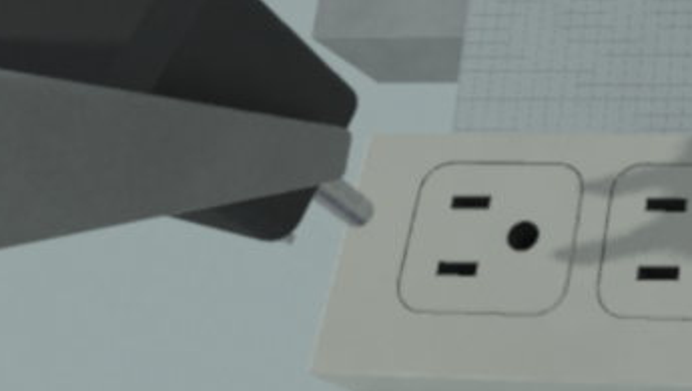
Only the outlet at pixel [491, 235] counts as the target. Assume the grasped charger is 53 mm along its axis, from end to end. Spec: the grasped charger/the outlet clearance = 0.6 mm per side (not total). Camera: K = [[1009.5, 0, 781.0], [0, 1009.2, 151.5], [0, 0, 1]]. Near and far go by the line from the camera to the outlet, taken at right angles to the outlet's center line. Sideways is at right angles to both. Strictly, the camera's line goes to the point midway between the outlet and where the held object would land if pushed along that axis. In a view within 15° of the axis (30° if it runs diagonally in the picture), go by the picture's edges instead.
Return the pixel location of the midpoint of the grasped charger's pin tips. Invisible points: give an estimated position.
(326, 205)
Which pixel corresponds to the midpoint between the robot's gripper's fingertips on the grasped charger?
(235, 128)
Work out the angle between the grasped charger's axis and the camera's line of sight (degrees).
37 degrees
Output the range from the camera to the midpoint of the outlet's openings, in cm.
18.8 cm
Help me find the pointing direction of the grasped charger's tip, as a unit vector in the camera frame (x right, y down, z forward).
[0.11, 0.42, 0.90]
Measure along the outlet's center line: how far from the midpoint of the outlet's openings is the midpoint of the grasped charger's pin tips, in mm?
32 mm
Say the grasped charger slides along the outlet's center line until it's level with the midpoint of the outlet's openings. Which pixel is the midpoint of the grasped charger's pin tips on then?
(418, 273)
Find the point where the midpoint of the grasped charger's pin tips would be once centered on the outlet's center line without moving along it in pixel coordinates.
(414, 161)
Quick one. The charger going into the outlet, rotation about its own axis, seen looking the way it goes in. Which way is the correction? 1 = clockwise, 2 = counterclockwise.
2
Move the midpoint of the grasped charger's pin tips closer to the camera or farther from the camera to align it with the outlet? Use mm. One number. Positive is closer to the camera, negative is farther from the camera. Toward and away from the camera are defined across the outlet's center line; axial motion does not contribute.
6
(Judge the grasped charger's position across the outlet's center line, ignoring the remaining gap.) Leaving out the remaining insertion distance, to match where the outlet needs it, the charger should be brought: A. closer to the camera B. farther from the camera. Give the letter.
A
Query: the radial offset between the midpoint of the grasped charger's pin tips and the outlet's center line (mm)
14 mm
